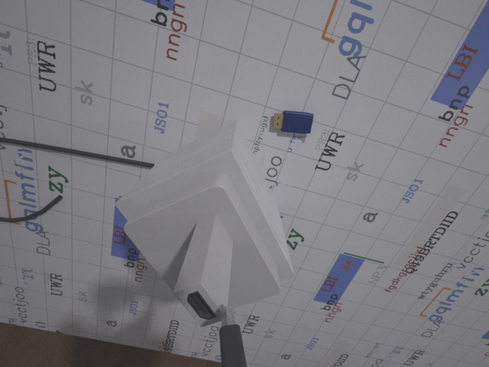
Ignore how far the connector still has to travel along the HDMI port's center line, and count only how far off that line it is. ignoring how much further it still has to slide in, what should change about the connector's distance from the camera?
make it closer
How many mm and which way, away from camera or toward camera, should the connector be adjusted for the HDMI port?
1.4 mm toward the camera.
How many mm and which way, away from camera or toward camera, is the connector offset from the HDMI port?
1.4 mm away from the camera.
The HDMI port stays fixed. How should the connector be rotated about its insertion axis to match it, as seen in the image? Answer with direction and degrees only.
counterclockwise 25.1 degrees
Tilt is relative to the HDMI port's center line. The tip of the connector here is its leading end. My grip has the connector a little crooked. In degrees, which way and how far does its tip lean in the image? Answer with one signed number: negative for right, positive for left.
9.9°
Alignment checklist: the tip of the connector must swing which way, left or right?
right
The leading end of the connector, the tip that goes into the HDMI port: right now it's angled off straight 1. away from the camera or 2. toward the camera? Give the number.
1
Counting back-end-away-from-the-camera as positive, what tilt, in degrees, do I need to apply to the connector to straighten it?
5.4 degrees
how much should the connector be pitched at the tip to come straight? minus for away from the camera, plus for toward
+5.4°
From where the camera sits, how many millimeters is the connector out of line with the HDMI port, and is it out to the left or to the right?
10.9 mm, to the right
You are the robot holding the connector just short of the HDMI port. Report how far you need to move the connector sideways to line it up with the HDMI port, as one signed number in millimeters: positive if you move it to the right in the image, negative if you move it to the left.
-10.9 mm
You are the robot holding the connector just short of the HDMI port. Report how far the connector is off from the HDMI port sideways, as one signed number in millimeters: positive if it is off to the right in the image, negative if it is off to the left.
+10.9 mm
